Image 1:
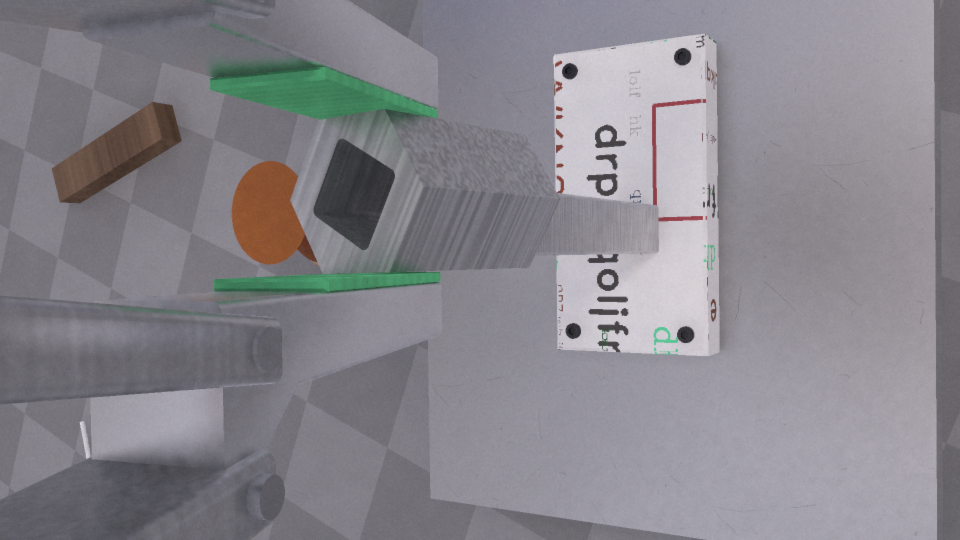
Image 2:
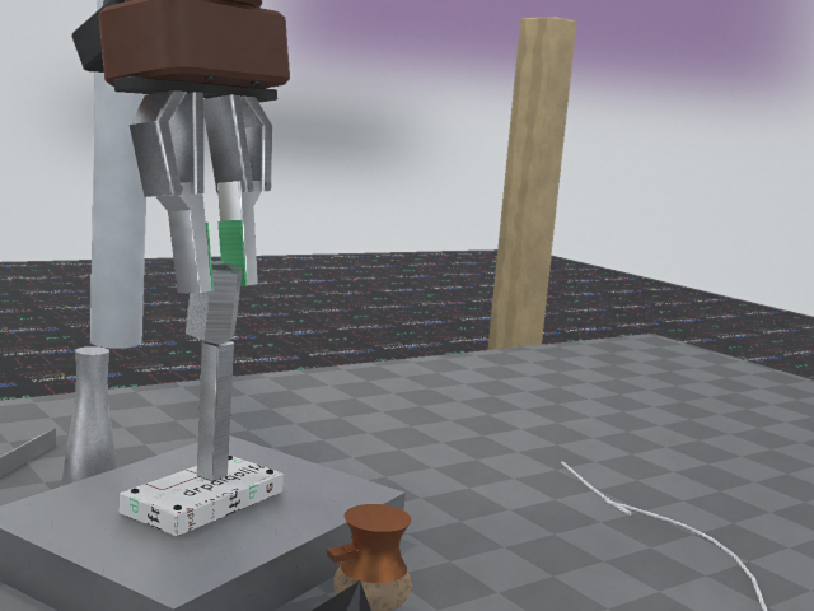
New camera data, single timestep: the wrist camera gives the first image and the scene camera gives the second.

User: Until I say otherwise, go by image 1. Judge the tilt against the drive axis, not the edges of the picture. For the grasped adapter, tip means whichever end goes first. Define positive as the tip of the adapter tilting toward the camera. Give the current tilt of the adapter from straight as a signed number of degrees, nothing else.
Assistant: 6
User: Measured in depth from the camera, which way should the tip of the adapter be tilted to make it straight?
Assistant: Away from the camera
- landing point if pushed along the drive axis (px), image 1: (506, 204)
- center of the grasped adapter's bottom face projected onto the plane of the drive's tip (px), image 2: (209, 341)
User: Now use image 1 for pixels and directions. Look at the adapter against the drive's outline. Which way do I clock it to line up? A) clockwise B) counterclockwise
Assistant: B
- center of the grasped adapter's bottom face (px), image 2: (210, 334)
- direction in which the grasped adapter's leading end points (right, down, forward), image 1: [0.59, -0.02, 0.81]
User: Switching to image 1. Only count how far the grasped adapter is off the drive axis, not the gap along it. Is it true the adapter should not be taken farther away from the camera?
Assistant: No
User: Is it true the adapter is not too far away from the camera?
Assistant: Yes
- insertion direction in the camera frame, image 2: [-0.08, 0.98, 0.19]
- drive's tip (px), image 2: (218, 341)
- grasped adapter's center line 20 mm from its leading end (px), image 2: (214, 298)
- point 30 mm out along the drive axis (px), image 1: (402, 218)
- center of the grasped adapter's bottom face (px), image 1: (496, 204)
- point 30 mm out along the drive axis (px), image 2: (220, 287)
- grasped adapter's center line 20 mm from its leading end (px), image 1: (427, 199)
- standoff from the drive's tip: 4 mm
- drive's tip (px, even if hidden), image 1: (493, 222)
